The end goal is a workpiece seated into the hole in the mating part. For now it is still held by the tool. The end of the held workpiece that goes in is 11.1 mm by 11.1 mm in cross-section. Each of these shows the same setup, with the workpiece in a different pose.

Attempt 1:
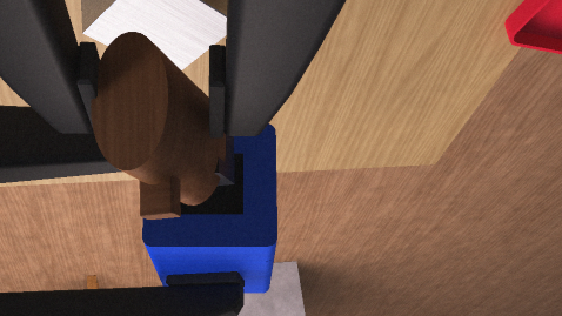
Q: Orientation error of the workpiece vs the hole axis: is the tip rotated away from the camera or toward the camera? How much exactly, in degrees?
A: Away, 7 degrees

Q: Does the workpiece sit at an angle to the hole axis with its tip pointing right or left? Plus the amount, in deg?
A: Right, 19 degrees

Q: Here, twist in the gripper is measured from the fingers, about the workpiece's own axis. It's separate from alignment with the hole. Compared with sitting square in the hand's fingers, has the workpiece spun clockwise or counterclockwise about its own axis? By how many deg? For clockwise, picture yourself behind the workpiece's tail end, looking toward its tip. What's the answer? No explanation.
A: Counterclockwise, 2 degrees

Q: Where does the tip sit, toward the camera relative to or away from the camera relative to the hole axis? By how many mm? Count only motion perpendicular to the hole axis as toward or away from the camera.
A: Away, 1.8 mm
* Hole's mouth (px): (210, 183)

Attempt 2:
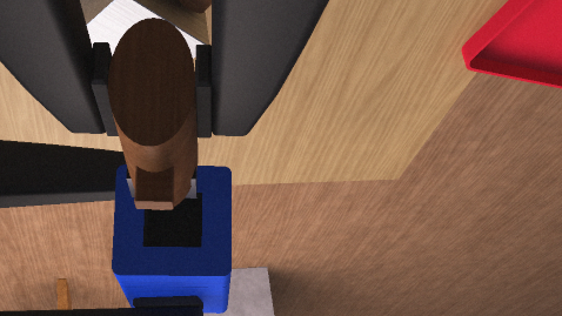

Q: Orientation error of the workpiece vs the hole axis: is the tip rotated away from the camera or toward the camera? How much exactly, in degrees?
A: 0 degrees

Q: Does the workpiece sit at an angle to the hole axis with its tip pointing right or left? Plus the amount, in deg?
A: 0 degrees

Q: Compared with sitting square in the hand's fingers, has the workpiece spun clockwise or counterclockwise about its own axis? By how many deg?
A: 0 degrees

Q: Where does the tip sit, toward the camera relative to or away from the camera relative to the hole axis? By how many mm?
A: 0.0 mm
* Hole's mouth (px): (173, 219)
